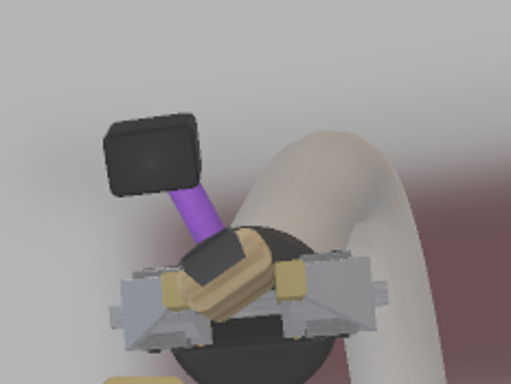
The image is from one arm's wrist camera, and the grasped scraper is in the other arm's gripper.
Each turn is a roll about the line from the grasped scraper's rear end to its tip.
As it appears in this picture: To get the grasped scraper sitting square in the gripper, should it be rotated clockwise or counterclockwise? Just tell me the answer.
Clockwise
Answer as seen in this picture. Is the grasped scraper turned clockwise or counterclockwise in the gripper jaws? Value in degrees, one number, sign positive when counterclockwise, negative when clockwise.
+30
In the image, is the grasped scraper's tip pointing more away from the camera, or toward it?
Toward
